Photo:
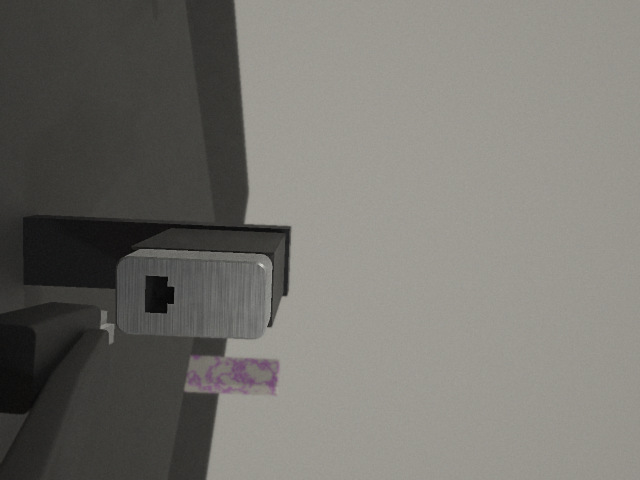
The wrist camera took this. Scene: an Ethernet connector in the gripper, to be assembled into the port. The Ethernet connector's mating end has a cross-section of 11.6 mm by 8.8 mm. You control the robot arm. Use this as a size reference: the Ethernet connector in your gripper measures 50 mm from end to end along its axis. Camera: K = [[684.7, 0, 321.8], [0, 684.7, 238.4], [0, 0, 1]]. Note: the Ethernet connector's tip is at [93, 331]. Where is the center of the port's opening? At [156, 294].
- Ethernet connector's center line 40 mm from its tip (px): [23, 358]
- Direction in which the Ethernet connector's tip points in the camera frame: [0.03, -0.01, 1.00]
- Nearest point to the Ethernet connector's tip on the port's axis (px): [115, 327]
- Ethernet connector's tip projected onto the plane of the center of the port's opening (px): [138, 297]
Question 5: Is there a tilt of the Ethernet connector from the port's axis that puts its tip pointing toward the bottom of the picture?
Yes
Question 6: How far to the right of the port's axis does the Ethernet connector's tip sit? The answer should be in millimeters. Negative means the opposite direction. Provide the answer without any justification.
-5.8
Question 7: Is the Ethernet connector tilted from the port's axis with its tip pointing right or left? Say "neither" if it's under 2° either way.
neither
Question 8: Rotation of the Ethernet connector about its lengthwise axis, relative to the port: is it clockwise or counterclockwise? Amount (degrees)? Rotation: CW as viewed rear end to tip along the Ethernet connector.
Clockwise, 2°
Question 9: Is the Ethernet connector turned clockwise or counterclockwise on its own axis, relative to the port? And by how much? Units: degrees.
Clockwise, 2°
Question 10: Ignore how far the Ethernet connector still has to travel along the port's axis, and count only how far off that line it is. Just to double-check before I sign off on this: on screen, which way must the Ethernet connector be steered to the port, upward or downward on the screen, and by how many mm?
Upward, 1.1 mm
